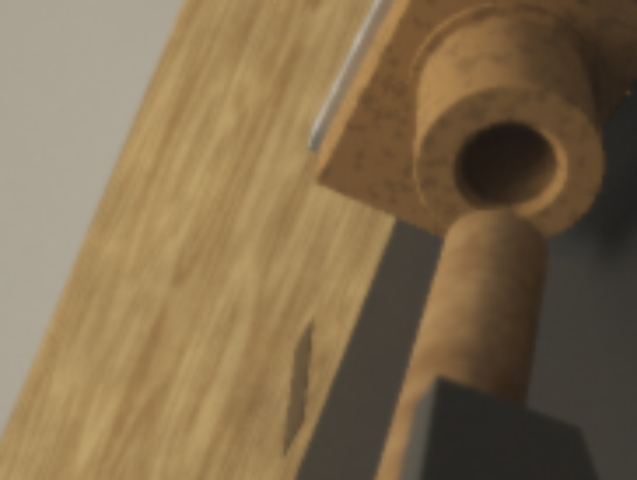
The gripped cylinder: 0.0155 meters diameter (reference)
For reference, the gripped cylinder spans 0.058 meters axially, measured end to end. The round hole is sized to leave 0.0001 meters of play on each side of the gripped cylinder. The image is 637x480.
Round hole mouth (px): (510, 170)
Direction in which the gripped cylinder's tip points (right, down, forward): [0.16, -0.63, 0.76]
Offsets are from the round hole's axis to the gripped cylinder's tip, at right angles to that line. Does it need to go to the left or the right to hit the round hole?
right
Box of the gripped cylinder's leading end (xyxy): [445, 209, 548, 292]
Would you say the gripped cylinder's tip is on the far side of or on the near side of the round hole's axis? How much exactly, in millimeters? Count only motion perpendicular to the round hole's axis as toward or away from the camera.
Far side, 0.6 mm
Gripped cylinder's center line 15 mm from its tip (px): (481, 319)
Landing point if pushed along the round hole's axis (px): (491, 175)
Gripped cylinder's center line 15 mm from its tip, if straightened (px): (500, 318)
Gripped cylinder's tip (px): (496, 252)
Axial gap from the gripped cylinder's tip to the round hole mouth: 21.6 mm
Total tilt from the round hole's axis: 10°
